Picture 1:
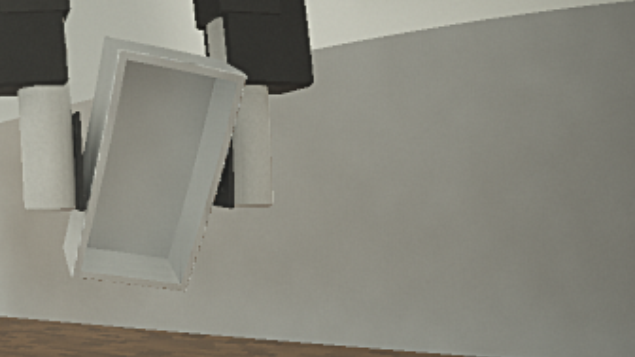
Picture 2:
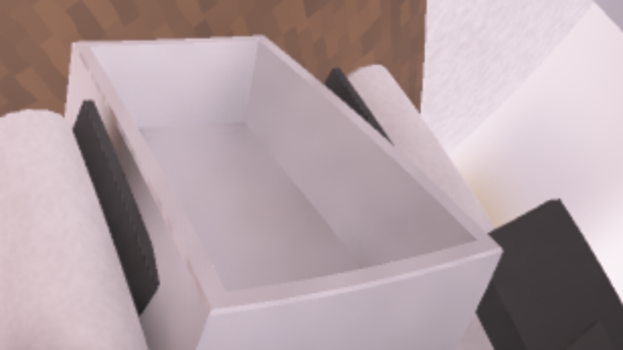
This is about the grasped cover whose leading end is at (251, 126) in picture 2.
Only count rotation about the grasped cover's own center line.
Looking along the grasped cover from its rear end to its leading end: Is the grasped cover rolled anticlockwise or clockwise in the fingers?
anticlockwise

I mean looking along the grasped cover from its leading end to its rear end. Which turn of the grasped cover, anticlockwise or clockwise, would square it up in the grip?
anticlockwise

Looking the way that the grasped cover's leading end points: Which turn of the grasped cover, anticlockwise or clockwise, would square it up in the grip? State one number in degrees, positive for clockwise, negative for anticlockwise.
11
